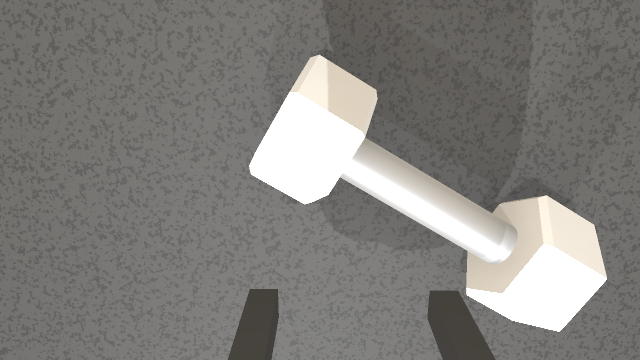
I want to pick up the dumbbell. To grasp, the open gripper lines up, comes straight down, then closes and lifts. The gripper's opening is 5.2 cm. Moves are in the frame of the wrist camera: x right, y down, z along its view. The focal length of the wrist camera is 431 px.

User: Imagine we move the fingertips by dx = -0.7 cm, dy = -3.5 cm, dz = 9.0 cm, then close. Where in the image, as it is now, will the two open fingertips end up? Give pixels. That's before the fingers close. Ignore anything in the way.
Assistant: (281, 194) and (374, 195)

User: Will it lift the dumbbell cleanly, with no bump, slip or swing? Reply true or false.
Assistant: false
